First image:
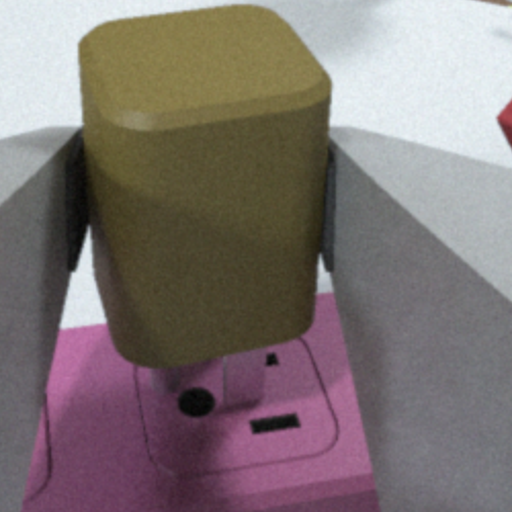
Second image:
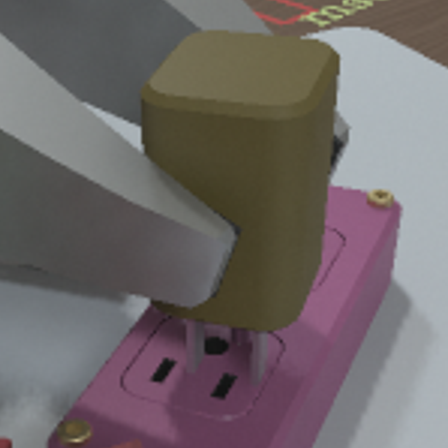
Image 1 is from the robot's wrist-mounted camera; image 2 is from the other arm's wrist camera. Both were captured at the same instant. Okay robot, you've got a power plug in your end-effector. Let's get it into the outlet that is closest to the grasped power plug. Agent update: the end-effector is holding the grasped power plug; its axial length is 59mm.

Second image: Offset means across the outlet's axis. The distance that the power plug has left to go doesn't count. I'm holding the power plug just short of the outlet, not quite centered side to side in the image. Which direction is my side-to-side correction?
Leftward.
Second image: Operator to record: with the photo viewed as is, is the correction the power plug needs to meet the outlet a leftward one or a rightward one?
Leftward
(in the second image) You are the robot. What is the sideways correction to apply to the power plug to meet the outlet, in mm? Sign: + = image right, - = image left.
-6.0 mm
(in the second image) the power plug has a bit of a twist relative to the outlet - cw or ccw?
ccw
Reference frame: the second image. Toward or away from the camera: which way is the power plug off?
Away from the camera
